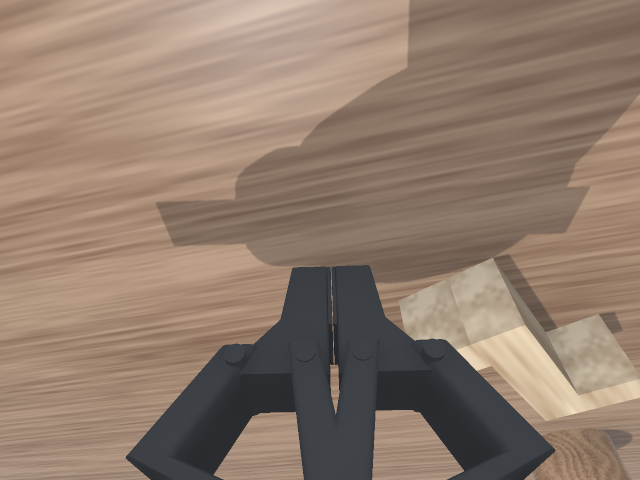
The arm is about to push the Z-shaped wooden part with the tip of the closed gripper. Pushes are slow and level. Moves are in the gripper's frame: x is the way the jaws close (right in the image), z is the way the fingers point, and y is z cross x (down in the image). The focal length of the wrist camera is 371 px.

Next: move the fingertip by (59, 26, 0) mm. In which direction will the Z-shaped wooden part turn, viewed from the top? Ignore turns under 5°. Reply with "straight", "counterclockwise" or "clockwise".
clockwise

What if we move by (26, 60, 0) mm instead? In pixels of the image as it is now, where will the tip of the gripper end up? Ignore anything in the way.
(399, 385)

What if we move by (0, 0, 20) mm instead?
(330, 241)
